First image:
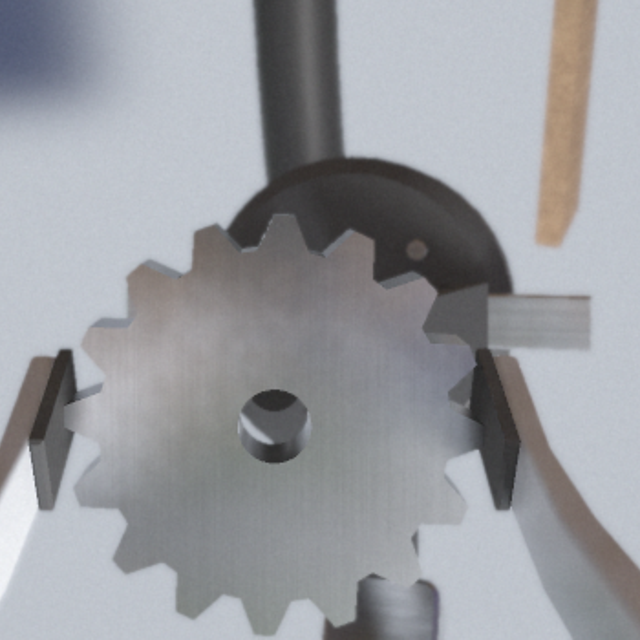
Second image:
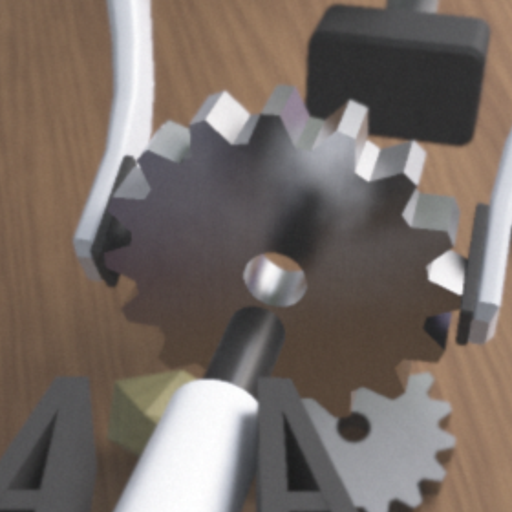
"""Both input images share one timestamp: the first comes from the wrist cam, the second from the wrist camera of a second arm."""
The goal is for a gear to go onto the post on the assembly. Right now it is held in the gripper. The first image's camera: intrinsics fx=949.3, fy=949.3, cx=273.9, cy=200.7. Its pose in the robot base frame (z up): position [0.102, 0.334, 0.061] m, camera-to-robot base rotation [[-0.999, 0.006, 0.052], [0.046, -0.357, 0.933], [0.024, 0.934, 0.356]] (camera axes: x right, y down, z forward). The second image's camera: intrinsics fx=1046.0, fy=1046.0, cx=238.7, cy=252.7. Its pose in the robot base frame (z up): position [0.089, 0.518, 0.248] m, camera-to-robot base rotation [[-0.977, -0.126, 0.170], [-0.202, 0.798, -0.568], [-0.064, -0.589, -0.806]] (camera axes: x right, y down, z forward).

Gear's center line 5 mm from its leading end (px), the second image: (283, 260)
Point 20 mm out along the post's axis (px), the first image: (274, 414)

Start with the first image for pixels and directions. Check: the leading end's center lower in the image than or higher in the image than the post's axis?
Lower
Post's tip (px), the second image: (257, 330)
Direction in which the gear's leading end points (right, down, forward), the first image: [0.00, -0.01, 1.00]
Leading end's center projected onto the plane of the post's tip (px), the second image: (257, 321)
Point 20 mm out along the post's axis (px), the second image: (291, 251)
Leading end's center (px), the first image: (274, 409)

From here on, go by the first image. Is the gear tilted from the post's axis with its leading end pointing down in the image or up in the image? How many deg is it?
Up, 2 degrees

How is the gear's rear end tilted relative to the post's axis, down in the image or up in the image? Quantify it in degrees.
Down, 2 degrees
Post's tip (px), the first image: (274, 384)
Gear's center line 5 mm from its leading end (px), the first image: (274, 418)
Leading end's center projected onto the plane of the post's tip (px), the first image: (274, 395)
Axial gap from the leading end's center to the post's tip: 9.9 mm
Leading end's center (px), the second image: (275, 280)
